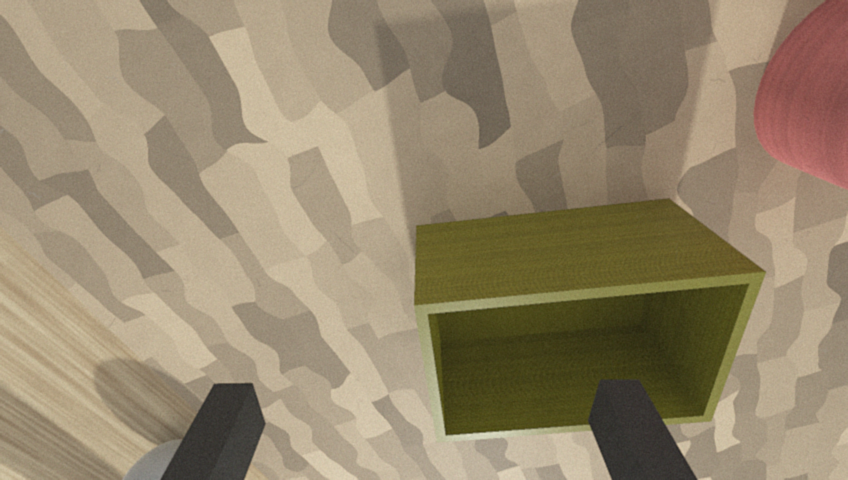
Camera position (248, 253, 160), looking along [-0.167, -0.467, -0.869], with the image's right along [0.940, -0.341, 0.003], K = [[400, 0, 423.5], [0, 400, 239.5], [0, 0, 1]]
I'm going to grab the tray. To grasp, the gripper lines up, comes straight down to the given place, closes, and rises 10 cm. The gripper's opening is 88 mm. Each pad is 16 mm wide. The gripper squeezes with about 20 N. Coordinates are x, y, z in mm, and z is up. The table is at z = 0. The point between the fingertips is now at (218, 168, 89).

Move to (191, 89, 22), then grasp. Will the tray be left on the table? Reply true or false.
true

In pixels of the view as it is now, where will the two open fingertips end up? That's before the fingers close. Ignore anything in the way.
(342, 398) and (513, 397)

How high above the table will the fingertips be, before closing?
22 mm
